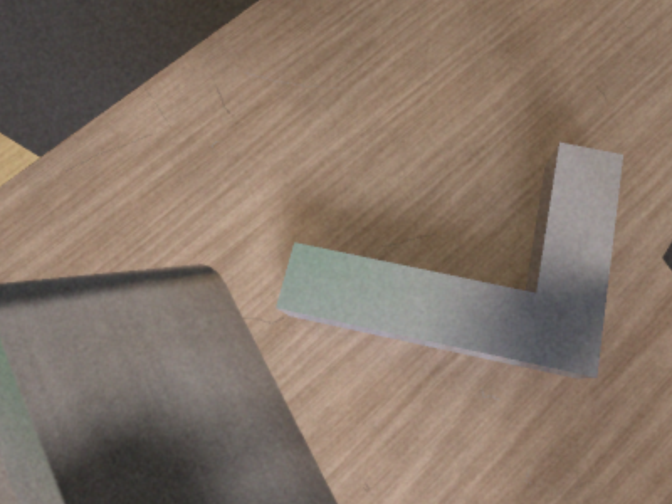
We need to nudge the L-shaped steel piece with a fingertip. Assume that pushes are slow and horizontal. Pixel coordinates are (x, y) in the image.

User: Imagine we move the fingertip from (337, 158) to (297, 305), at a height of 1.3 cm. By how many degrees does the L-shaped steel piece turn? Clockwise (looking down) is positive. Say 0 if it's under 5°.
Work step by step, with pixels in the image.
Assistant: In the image, it goes mostly down.
The center of mass is at (486, 283).
The push's line passes left of the center of mass.
Pushing down, left of the center of mass, turns it counterclockwise.
Answer: -18
